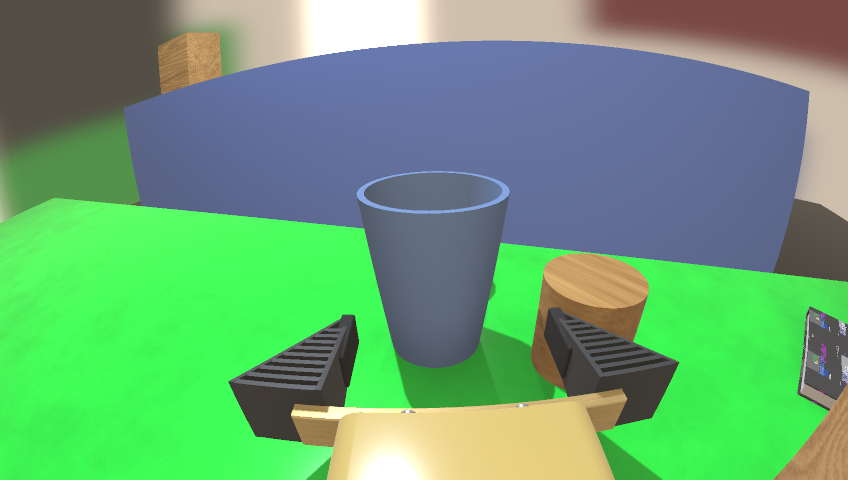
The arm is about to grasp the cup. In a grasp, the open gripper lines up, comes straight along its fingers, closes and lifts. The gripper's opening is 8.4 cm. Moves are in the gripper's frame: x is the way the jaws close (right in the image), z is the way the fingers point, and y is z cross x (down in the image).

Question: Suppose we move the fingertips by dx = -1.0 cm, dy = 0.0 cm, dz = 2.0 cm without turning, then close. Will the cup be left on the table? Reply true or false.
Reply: true
